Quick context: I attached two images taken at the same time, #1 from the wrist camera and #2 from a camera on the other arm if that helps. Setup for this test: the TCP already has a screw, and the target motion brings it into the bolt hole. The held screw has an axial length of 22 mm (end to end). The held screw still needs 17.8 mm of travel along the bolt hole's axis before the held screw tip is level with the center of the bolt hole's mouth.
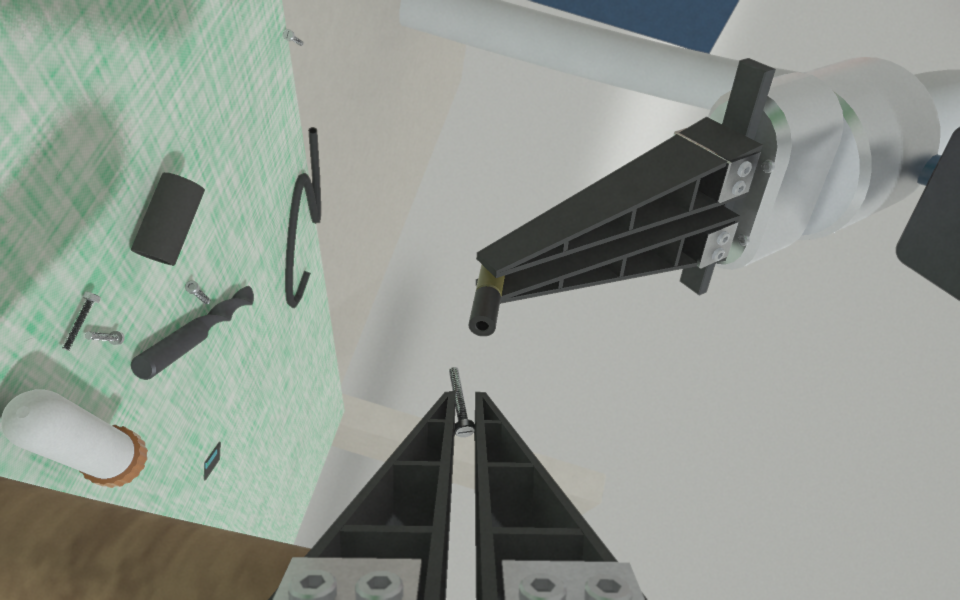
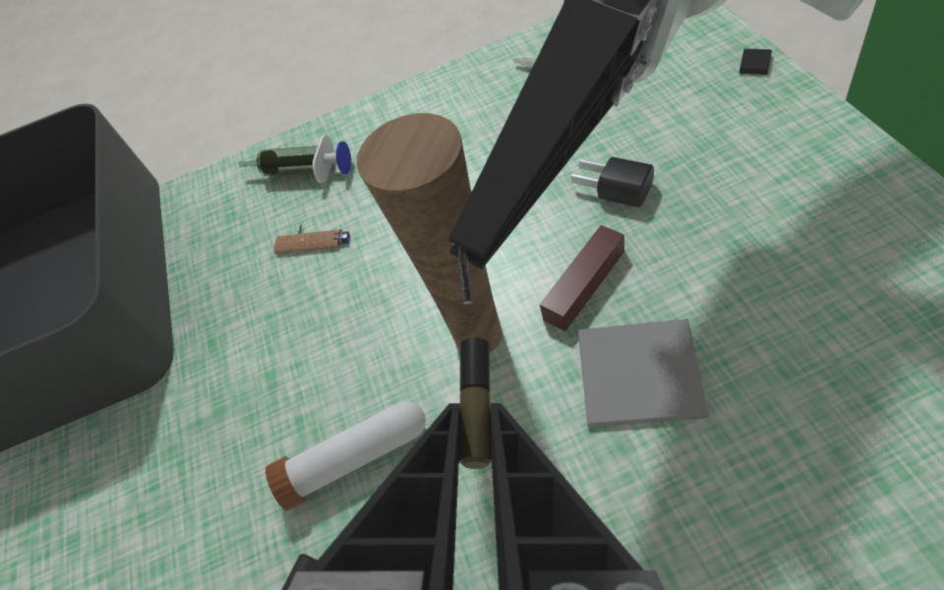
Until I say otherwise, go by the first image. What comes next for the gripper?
Tilt the screw's back end 18 degrees to the left and 3 degrees toward the viewer, pivoting on its leading end. Move the screw 0.57 cm to the right and 0.29 cm toward the viewer. Then slide it straight in.
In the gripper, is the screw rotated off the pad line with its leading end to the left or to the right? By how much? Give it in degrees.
10 degrees left
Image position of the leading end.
(453,369)
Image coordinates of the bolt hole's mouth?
(482,326)
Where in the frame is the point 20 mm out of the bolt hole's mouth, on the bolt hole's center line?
(473,372)
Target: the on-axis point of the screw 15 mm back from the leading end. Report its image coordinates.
(461,411)
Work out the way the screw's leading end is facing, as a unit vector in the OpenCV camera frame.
[-0.17, -0.71, 0.69]
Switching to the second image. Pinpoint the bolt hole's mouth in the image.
(474,344)
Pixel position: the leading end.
(467,303)
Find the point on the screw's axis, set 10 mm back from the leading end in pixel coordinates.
(464,272)
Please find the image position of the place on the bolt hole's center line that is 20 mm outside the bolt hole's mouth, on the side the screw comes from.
(474,286)
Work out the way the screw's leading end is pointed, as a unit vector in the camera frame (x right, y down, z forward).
[0.10, 0.97, -0.24]
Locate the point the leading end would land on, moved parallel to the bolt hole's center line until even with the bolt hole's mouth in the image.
(467,353)
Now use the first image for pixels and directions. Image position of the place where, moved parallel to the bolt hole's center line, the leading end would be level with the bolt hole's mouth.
(462,329)
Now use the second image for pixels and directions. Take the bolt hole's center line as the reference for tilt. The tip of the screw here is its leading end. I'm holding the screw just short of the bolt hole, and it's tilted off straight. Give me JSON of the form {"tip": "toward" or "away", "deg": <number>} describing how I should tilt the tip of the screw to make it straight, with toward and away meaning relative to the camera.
{"tip": "toward", "deg": 18}
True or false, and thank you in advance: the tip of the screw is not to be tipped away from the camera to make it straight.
True
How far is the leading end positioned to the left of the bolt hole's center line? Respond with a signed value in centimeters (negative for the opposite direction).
+0.20
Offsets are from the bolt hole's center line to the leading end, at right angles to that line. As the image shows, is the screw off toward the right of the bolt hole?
No
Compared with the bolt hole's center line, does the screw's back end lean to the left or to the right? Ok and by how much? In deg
6 degrees left
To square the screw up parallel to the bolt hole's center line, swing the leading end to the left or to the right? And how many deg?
6 degrees left
